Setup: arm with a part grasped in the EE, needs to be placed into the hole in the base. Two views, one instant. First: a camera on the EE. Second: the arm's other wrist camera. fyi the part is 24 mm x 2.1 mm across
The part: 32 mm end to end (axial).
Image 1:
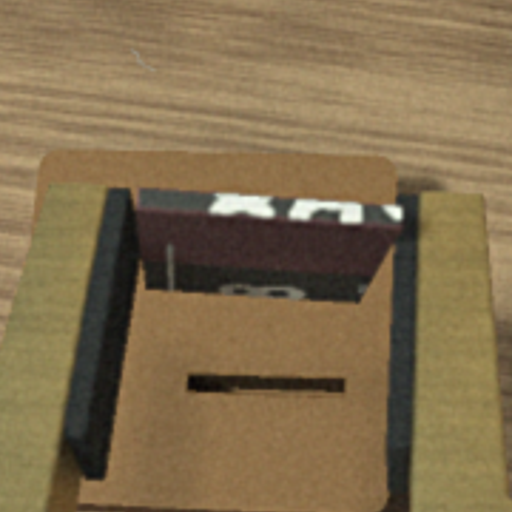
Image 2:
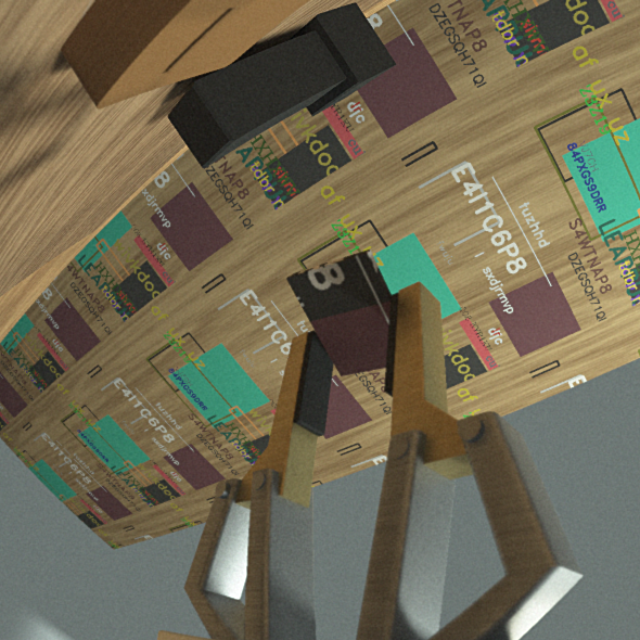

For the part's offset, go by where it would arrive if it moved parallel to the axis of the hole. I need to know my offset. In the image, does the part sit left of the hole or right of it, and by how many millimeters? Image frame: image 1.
Right of it, 5 mm
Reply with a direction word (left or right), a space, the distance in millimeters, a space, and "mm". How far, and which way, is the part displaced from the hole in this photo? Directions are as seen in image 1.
right 5 mm
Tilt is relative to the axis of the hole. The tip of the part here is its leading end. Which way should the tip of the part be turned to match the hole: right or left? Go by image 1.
Right
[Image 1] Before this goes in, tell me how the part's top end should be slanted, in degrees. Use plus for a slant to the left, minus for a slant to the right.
+9.2°
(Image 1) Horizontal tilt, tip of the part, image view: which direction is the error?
Left
